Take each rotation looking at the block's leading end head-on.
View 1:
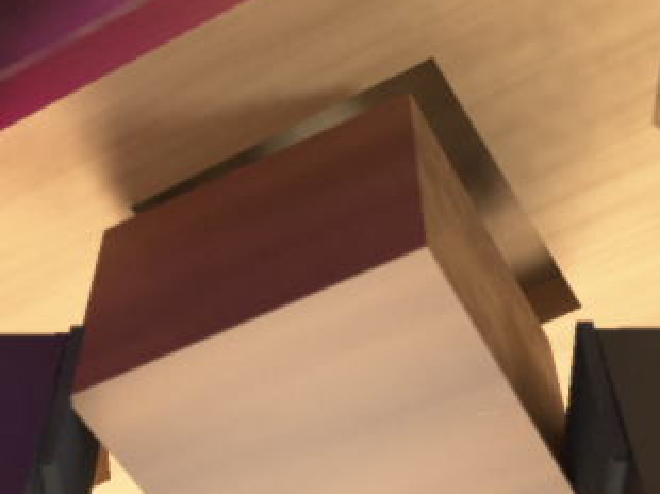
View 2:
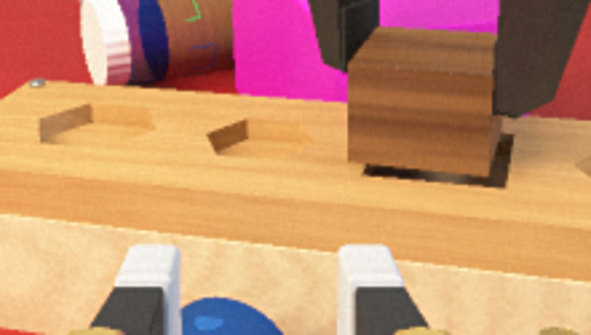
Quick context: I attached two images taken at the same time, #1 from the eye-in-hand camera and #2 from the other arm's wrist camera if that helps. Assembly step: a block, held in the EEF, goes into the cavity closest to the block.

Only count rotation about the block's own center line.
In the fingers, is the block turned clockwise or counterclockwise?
Clockwise

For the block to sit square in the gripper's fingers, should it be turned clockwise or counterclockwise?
Counterclockwise

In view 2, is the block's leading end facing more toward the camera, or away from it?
Away
